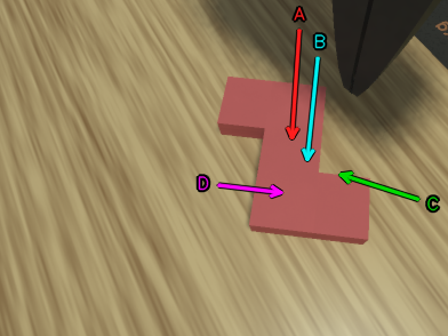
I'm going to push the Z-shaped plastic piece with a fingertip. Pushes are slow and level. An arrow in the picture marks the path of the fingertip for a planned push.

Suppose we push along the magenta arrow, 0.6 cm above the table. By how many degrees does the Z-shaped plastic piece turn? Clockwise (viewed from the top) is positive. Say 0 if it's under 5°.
-20

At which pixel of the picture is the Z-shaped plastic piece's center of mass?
(290, 154)
